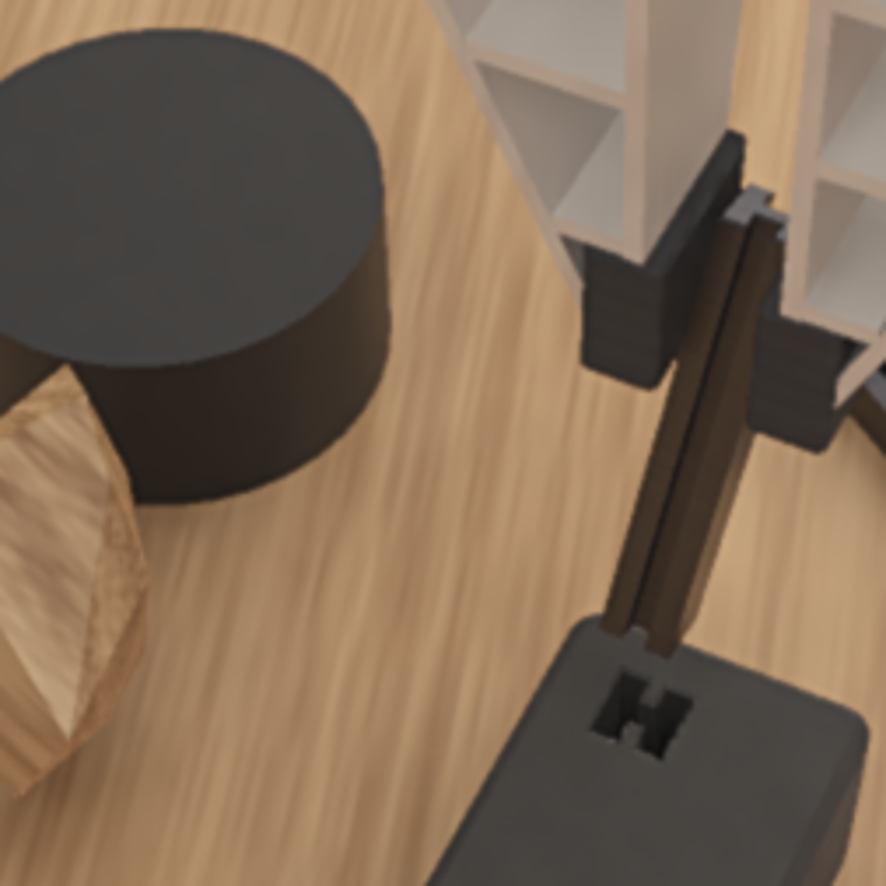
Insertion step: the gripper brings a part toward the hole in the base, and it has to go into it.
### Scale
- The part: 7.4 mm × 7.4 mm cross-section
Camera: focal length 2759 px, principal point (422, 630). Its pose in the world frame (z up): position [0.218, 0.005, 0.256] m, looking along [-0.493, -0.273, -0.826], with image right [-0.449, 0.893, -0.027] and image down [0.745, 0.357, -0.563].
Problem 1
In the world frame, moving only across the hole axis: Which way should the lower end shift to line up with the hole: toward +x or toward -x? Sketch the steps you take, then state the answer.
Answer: Move to the right ≈ 0.1 mm, along [-0.35, 0.94, 0.00]
Move away from the viewer ≈ -1.5 mm, along [-0.94, -0.35, 0.00]
x: 0.1 × -0.35 + -1.5 × -0.94 = 1.4 mm
Answer: +x
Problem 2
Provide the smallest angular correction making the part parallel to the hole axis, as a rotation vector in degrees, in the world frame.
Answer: [4, 19, 0]
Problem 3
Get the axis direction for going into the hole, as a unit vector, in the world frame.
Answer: [0.00, 0.00, -1.00]
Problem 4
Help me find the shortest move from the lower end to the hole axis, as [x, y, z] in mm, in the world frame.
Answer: [1.4, 0.6, 0.0]
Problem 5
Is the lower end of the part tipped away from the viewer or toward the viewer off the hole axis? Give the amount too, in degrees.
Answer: 16° toward
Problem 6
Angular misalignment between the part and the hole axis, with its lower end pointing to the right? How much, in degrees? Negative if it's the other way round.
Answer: -10
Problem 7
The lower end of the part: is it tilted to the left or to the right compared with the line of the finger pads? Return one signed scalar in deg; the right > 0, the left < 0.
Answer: -4
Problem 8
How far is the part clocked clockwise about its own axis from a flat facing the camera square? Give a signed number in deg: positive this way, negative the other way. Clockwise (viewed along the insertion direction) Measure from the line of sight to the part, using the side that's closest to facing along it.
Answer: 12
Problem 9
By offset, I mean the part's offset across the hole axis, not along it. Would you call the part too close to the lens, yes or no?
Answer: No
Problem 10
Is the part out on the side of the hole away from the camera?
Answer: Yes
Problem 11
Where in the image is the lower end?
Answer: (647, 625)
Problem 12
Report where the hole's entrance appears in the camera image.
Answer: (641, 712)
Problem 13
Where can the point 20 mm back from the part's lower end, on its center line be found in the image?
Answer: (697, 461)
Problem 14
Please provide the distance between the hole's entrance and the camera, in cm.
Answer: 27.5 cm
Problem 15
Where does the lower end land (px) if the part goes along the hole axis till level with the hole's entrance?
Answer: (641, 699)
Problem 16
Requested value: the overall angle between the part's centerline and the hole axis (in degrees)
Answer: 19
